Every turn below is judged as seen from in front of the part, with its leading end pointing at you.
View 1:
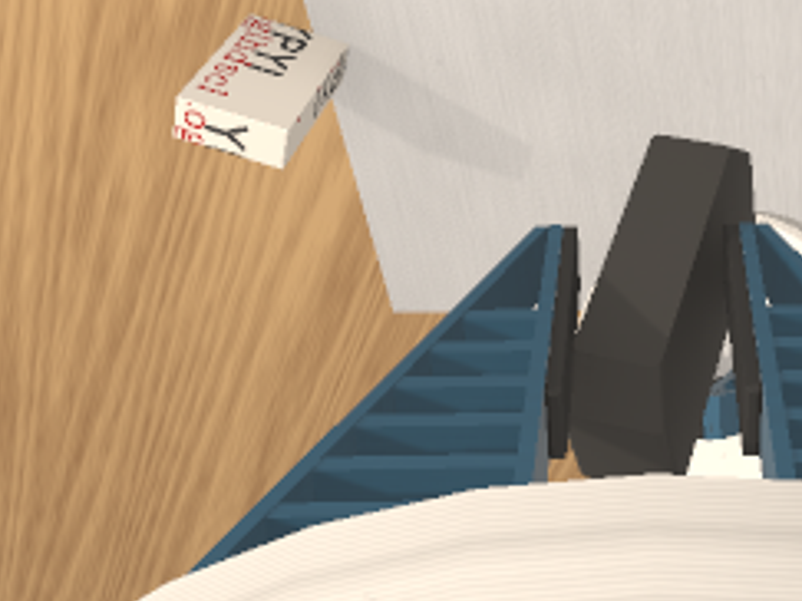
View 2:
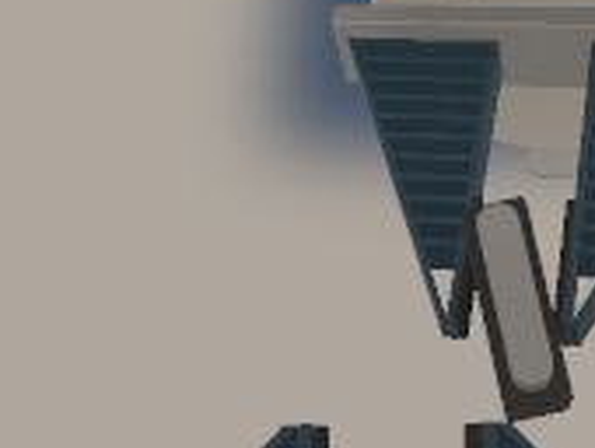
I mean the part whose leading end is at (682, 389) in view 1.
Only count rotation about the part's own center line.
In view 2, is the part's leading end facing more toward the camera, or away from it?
toward
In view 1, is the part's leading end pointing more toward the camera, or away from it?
away
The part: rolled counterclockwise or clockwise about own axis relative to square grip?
counterclockwise
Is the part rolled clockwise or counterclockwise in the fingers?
counterclockwise
